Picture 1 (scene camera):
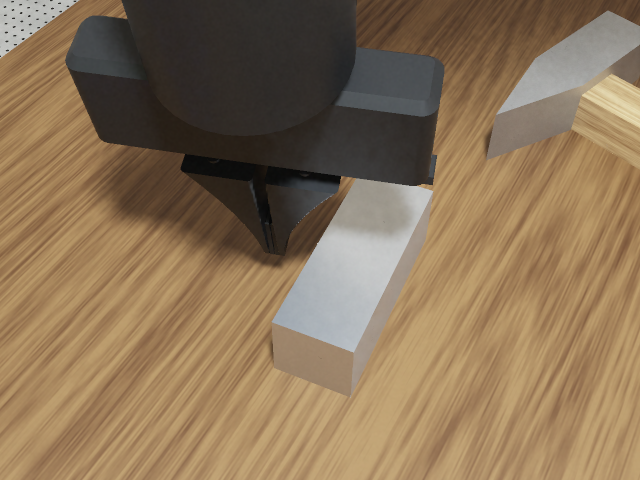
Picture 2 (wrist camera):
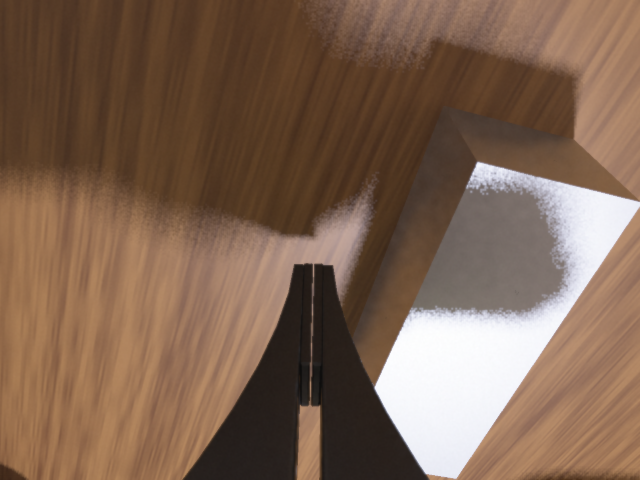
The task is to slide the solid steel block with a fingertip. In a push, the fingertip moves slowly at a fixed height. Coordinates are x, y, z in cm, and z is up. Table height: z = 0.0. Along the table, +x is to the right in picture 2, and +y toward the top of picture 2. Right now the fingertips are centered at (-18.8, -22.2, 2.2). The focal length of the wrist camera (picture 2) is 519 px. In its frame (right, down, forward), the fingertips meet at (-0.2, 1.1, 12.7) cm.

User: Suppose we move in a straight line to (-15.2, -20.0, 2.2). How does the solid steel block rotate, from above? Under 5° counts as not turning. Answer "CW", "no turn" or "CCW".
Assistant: CW

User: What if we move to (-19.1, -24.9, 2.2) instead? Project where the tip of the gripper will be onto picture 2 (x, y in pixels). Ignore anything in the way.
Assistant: (304, 365)

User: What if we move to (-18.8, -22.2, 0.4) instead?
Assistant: (314, 246)
